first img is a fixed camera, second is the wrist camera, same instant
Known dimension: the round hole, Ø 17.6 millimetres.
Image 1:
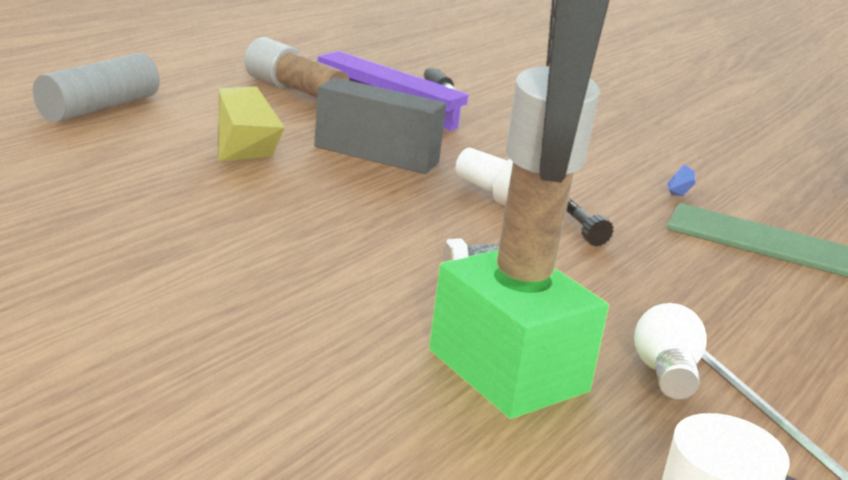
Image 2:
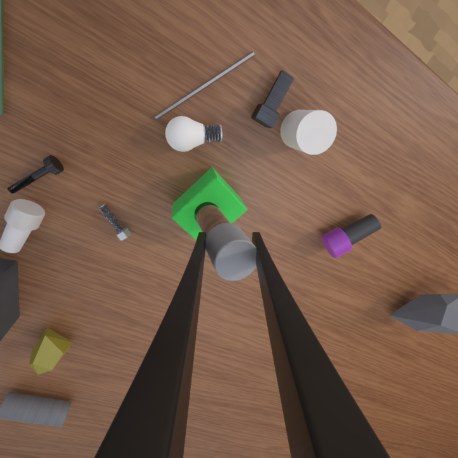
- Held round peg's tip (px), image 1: (525, 264)
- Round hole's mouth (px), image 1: (523, 278)
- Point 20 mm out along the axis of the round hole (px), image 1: (533, 217)
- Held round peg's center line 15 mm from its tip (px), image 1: (533, 221)
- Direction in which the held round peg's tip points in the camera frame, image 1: [-0.09, 0.83, 0.56]
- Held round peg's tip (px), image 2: (209, 217)
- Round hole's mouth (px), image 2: (207, 214)
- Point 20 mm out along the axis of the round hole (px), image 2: (210, 226)
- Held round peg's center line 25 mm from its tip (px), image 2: (219, 232)
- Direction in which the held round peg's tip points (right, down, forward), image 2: [-0.27, -0.40, 0.88]
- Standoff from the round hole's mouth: 5.2 mm
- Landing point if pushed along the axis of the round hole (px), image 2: (208, 214)
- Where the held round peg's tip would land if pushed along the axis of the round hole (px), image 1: (522, 279)
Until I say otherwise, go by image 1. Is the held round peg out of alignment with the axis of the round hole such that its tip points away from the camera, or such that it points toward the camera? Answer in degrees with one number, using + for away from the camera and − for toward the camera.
8
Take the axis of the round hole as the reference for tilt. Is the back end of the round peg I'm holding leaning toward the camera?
Yes.
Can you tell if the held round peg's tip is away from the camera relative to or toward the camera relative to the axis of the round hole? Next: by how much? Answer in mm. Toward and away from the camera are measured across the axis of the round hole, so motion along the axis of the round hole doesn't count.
0.9 mm toward
